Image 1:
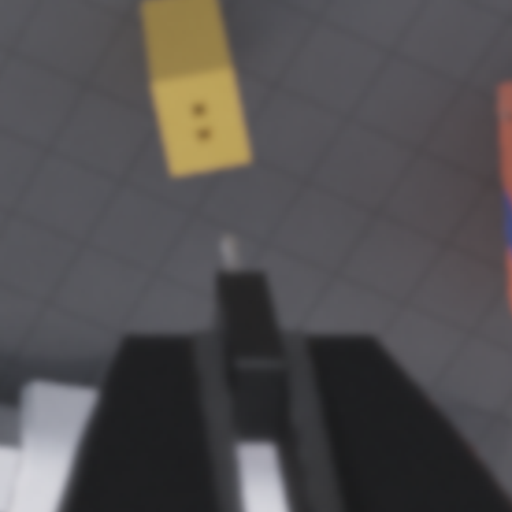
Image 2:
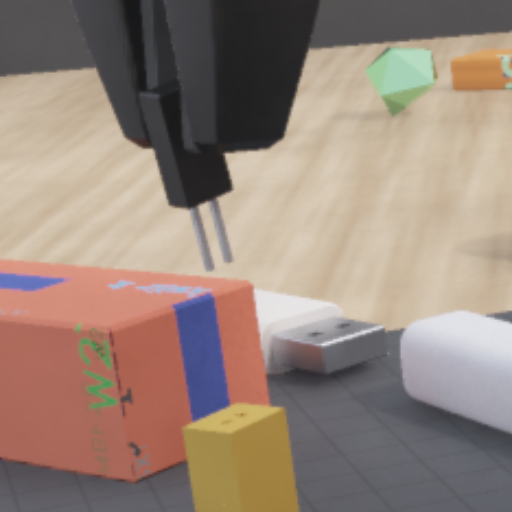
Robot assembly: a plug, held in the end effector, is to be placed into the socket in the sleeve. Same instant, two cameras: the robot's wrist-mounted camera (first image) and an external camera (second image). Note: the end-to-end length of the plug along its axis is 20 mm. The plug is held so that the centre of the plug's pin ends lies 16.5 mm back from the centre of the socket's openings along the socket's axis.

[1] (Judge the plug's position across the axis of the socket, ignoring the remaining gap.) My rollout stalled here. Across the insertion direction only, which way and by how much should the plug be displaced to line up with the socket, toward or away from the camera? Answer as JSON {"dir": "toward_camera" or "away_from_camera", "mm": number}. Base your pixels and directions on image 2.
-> {"dir": "toward_camera", "mm": 1.2}
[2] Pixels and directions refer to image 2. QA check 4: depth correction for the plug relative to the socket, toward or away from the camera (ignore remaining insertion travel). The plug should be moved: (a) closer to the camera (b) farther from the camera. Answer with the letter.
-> a
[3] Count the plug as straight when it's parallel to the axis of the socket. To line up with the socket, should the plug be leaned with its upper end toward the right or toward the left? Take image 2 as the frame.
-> Its upper end should be leaned toward the right.
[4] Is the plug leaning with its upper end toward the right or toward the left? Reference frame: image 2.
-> Its upper end is leaning toward the left.
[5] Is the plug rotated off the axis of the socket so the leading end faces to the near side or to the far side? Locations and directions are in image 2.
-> far side
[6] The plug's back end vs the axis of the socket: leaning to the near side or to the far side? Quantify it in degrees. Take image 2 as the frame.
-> 6 degrees to the near side
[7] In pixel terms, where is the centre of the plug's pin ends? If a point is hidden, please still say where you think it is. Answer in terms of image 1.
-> [228, 256]
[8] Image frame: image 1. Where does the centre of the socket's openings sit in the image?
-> [201, 122]
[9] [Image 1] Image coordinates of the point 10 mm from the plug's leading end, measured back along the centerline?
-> [242, 325]
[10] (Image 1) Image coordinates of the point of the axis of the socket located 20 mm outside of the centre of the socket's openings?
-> [227, 270]
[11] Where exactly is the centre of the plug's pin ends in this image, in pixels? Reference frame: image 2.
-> [219, 266]
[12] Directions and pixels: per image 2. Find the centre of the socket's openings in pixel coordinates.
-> [234, 417]
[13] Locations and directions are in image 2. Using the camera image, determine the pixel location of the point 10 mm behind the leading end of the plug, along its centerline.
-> [195, 176]
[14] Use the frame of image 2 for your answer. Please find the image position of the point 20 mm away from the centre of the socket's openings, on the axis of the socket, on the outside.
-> [207, 236]
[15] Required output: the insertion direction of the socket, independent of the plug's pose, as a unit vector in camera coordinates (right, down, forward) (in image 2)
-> [0.08, 0.92, 0.37]
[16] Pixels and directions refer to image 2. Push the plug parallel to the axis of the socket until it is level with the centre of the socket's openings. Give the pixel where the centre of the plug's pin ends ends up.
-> [241, 413]
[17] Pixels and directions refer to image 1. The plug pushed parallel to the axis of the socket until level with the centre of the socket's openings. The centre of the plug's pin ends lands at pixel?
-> [207, 136]
